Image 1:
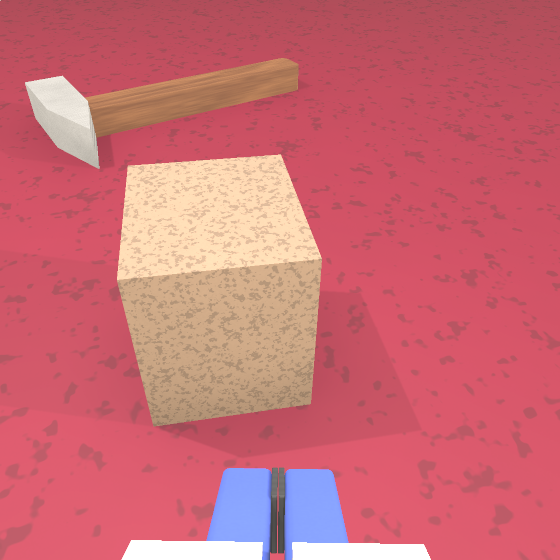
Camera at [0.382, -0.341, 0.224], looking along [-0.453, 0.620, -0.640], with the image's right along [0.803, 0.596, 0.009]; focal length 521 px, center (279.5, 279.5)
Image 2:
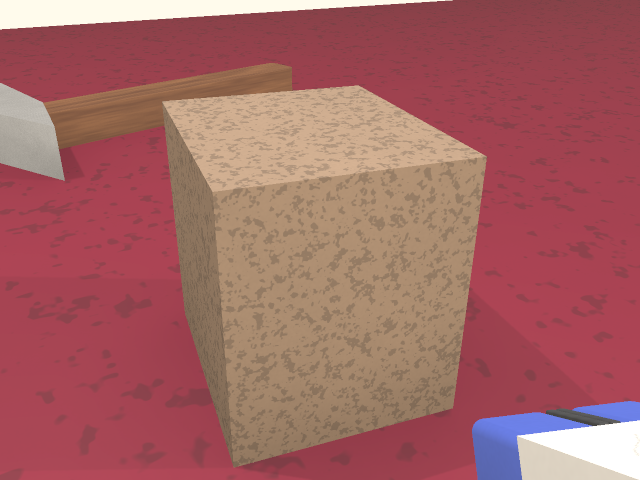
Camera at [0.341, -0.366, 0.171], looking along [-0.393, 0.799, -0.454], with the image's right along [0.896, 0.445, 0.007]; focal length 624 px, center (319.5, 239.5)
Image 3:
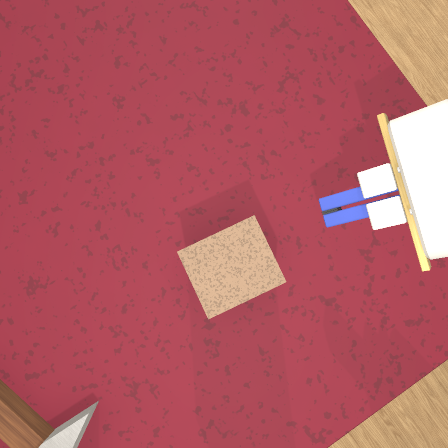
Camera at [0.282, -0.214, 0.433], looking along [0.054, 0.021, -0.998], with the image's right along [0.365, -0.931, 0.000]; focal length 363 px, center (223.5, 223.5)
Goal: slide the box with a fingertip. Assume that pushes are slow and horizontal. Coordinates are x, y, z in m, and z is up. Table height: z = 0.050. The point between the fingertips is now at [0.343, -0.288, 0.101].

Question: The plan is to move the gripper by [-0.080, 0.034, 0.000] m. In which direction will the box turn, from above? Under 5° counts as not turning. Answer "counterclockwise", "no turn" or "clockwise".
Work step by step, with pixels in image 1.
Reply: The push goes from [278, 493] to [155, 291].
In image 1, it goes mostly up.
The center of mass is at [219, 285]. Projected to the push's height, it's at [217, 258].
The push's line passes left of the center of mass.
Pushing up, left of the center of mass, turns it clockwise.
Answer: clockwise

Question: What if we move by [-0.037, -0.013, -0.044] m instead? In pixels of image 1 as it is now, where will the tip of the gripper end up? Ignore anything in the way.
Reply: [158, 529]

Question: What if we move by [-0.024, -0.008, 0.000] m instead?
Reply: [186, 463]

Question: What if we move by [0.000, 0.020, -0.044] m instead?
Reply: [313, 516]
